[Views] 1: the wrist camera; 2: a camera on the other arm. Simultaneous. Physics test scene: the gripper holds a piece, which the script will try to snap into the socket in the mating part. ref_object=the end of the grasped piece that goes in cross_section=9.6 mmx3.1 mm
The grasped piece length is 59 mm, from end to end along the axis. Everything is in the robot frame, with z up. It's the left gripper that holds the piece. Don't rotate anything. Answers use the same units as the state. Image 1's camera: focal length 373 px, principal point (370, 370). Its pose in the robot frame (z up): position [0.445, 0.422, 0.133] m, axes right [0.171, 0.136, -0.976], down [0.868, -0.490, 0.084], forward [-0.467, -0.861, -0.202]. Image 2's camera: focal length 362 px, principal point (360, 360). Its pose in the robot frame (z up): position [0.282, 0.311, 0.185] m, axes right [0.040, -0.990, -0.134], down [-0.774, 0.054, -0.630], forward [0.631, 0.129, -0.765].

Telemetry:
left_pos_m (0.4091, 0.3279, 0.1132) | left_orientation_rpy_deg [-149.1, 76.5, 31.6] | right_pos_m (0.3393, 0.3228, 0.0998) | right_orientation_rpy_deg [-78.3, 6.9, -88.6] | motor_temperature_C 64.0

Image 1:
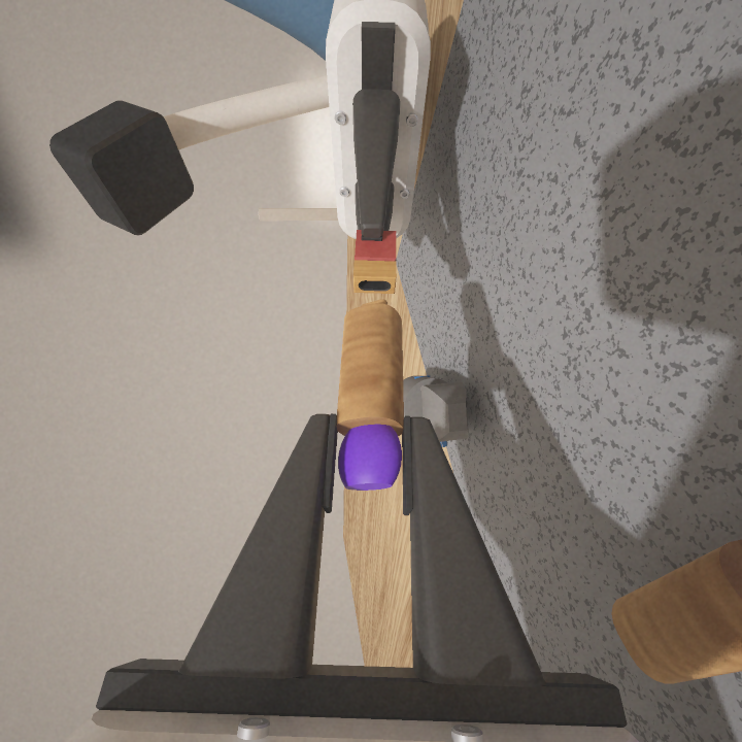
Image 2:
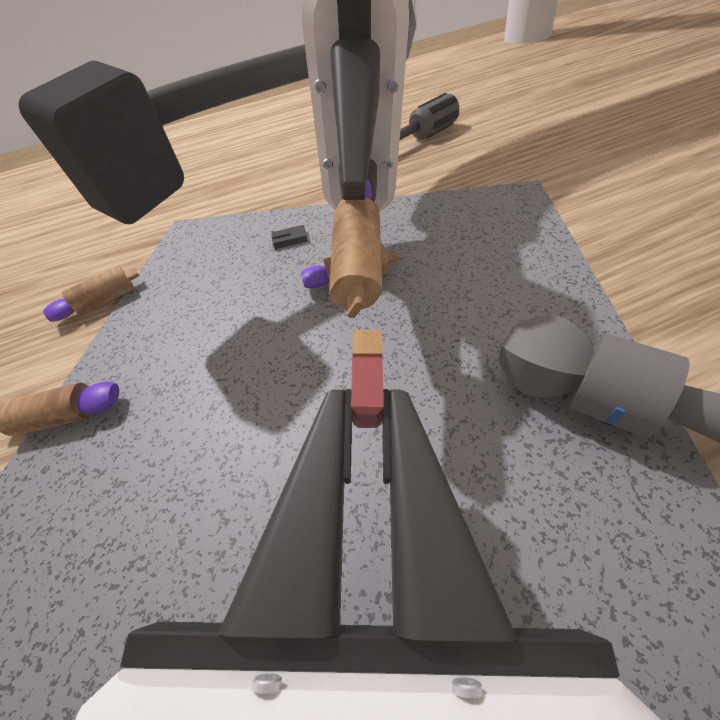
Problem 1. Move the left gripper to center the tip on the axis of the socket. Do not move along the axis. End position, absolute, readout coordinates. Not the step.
(0.4092, 0.3240, 0.1126)
